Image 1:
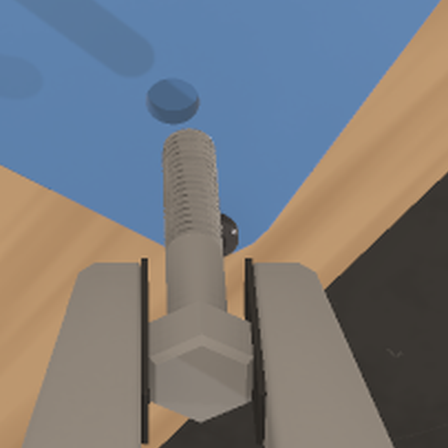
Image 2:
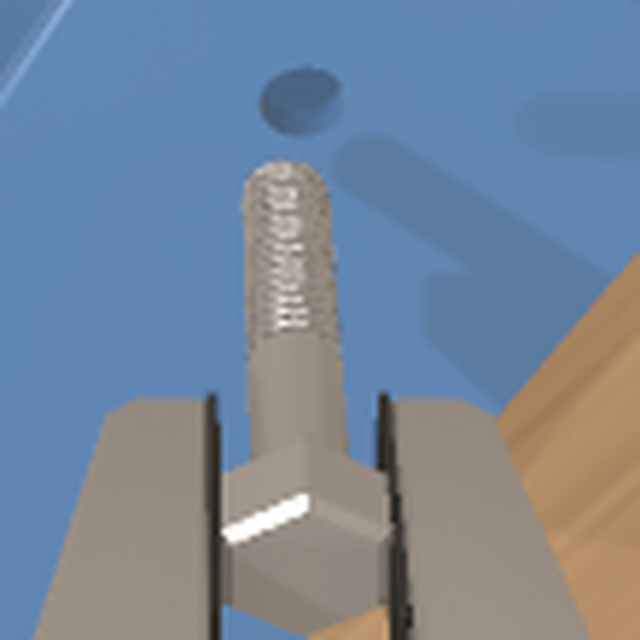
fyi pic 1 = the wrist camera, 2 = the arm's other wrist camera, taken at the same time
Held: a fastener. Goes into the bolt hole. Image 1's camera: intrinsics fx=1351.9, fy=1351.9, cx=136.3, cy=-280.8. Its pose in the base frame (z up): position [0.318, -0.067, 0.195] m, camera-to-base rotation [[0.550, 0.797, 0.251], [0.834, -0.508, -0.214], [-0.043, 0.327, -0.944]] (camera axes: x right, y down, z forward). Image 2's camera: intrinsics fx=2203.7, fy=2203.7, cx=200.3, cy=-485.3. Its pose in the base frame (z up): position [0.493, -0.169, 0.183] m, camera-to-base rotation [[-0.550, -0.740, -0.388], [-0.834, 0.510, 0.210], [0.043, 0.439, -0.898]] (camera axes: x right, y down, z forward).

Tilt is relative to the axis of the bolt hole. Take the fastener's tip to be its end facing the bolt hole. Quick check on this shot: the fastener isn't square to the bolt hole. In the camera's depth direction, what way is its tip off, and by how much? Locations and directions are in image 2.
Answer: Away from the camera, 4°
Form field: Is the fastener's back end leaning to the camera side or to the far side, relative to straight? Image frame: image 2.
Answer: The back end leans 4° to the camera side.
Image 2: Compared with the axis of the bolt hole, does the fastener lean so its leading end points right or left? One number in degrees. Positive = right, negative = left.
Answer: 2
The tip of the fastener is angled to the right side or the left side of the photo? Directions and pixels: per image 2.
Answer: It is angled to the right side.
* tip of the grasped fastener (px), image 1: (188, 148)
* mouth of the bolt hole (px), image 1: (172, 101)
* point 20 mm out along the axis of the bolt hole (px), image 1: (169, 216)
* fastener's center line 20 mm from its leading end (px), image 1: (195, 286)
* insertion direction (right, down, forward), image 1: [0.04, -0.33, 0.94]
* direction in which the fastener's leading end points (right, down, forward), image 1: [0.00, -0.38, 0.92]
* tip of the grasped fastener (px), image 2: (285, 193)
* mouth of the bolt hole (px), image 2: (303, 102)
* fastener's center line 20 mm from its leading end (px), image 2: (297, 417)
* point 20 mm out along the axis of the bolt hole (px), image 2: (330, 316)
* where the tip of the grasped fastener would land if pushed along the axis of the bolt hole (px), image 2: (276, 104)
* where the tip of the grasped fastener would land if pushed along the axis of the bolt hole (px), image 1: (189, 101)
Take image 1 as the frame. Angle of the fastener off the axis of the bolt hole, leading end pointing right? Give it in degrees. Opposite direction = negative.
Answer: -2
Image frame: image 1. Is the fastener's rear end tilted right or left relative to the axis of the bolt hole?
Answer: right
